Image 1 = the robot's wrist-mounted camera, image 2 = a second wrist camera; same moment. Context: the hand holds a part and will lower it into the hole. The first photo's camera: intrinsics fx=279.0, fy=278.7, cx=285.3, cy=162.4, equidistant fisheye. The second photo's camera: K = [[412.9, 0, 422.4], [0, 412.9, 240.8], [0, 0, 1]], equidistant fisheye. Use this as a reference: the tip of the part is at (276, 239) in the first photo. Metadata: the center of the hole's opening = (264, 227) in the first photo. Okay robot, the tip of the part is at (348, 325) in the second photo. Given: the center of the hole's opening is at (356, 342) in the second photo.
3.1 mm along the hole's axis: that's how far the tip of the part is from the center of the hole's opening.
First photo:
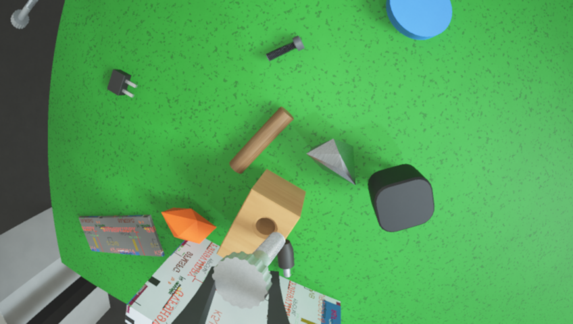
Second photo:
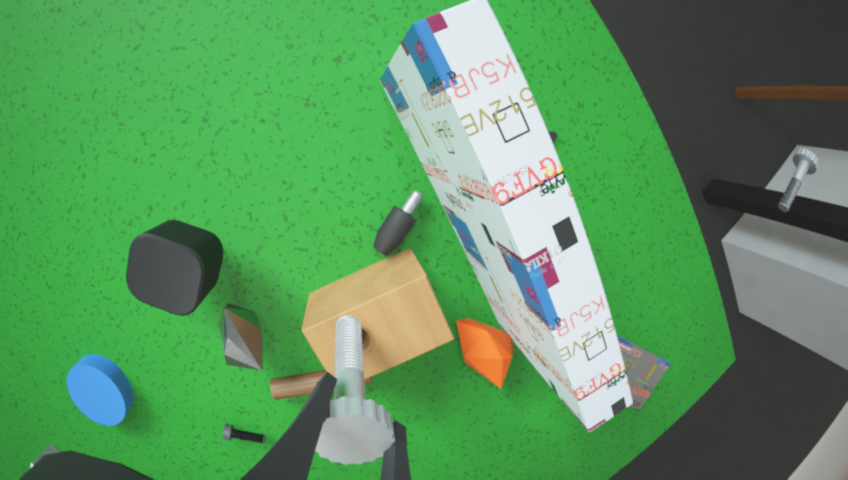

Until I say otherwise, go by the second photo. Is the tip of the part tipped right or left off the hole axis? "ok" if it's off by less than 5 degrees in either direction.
ok

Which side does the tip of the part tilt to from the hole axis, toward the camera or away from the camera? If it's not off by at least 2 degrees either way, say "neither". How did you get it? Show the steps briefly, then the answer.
If it were straight, the part would be seen about 25° from end-on
It's seen about 37° from end-on
Its back end leans 37 - 25 = 12° away from the camera, so its tip points toward the camera
=> toward

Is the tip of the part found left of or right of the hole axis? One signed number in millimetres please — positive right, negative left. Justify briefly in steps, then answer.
Tip at (348, 325), hole at (356, 342)
Gap along the axis ≈ 3.1 mm
Pushed straight in, it lands at (348, 322)
Its miss has a component of 6.6 px left
Scale that way ≈ 2.56 px/mm
Offset = 6.6 / 2.56 = 2.6 mm
=> -2.6

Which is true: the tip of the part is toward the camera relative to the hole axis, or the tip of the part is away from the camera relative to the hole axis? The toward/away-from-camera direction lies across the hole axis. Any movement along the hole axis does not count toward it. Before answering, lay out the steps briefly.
The second photo: tip at (348, 325), hole at (356, 342)
The first photo: tip at (276, 239), hole at (264, 227)
Let g be the gap along the axis, d the offset away from the second photo's camera, and s the offset to the right in the second photo
s ≈ -2.6 mm
In the second photo it looks -6.6 mm out along the axis: 0.47 g + 0.88 d + 0.01 s = -6.6
In the first photo it looks 3.5 mm out along the axis: 0.51 g - 0.42 d + 0.75 s = 3.5
Solving: g = 3.1 mm, d = -9.2 mm
=> toward
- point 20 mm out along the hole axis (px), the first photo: (256, 245)
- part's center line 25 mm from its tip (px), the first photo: (262, 256)
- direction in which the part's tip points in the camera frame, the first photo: [0.25, -0.08, 0.97]
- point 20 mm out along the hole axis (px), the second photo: (358, 368)
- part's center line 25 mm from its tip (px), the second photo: (349, 370)
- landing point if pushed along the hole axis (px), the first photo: (277, 237)

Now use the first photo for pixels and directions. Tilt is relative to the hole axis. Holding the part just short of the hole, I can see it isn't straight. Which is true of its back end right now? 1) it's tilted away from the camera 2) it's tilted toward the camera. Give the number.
2

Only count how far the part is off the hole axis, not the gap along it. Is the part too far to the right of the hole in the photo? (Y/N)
Y

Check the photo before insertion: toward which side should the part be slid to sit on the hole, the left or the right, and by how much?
The left, 9.0 mm
